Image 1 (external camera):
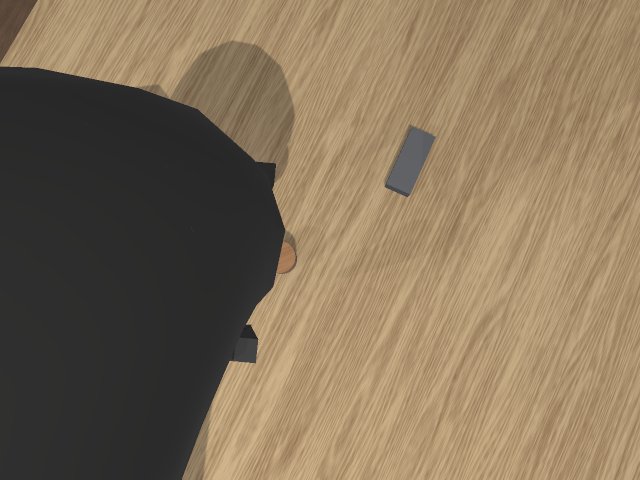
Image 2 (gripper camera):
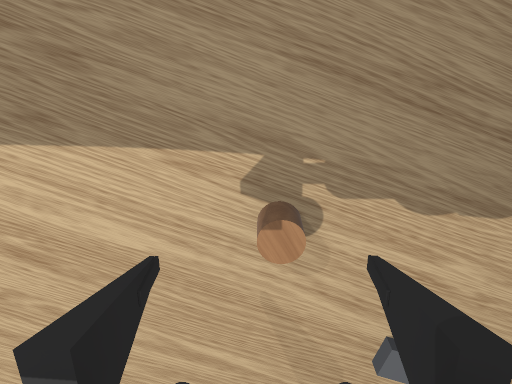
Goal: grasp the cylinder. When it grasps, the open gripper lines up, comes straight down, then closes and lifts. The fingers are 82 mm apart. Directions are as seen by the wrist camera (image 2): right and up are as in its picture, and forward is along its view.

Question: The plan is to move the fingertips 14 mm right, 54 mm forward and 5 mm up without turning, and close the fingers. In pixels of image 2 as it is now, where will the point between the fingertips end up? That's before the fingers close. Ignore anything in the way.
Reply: (286, 233)

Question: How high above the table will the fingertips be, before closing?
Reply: 15 mm

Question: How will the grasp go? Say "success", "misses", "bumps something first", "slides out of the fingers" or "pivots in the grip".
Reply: success

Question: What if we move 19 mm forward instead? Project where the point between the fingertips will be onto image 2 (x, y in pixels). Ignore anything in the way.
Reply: (262, 254)

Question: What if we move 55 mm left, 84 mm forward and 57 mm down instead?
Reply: (170, 329)

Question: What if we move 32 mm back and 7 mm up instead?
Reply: (263, 260)

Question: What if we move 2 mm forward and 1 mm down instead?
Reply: (263, 264)
